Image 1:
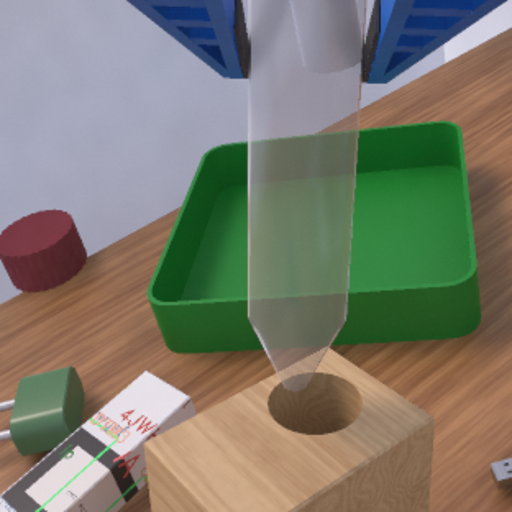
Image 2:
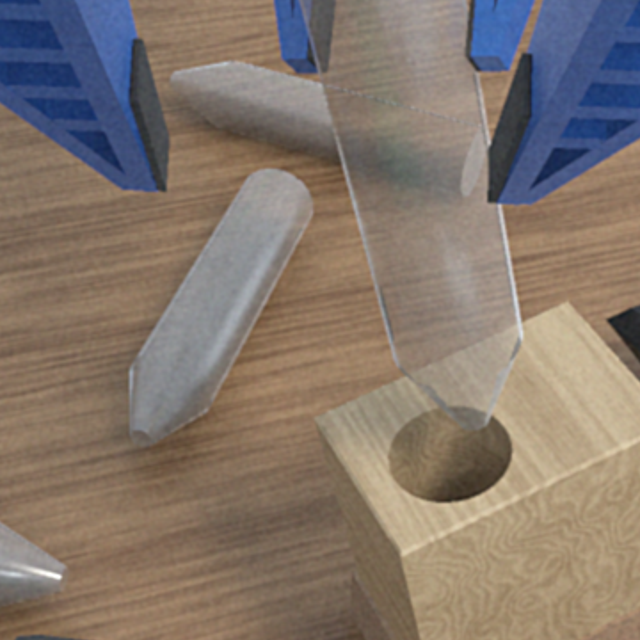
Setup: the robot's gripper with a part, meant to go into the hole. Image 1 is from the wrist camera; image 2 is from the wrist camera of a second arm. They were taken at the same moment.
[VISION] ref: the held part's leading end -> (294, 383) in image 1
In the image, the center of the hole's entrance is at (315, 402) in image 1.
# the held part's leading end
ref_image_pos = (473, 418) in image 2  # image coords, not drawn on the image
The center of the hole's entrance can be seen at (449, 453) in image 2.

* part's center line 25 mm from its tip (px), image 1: (297, 312)
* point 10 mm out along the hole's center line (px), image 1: (314, 375)
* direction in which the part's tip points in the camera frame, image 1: [-0.04, 0.91, 0.41]
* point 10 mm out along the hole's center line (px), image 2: (444, 425)
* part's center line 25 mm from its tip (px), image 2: (457, 341)
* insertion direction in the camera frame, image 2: [0.17, 0.68, 0.72]
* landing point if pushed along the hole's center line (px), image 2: (478, 445)
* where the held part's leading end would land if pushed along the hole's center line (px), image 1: (295, 409)
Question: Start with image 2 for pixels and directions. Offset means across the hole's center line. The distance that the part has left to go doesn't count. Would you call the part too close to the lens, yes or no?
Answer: No
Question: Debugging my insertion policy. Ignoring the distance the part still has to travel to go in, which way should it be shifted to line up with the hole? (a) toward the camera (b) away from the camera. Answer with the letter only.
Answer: a
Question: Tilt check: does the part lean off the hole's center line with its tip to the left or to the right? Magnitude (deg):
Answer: 2 deg right
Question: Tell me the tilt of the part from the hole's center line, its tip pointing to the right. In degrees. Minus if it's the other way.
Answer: +2
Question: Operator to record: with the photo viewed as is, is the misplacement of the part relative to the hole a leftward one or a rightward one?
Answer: Rightward
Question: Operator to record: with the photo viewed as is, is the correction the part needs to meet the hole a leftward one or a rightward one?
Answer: Leftward
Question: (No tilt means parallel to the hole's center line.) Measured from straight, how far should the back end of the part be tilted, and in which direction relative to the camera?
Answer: 2°, toward the camera
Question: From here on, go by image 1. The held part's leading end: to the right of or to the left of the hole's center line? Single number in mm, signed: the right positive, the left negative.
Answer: -6.1
